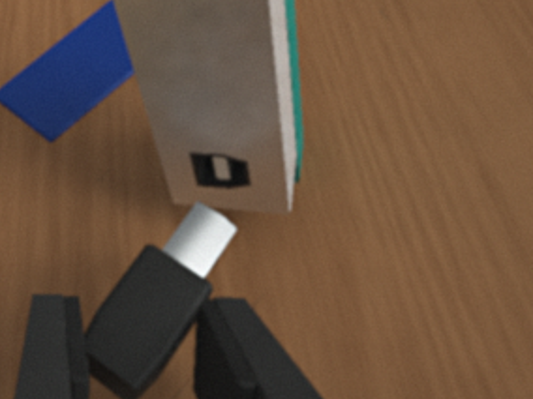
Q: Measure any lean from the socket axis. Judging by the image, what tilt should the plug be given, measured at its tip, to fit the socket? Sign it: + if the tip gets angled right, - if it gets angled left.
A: -21°
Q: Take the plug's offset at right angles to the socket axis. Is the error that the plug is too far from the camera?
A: Yes
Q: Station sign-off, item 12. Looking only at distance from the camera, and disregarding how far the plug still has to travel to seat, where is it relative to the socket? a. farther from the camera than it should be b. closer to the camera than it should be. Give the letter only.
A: a
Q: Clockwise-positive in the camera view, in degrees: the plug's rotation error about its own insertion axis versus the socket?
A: 18°
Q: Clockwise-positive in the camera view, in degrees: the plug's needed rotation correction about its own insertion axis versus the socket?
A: -18°
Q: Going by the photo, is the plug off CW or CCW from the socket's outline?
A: It's off 18° CW.
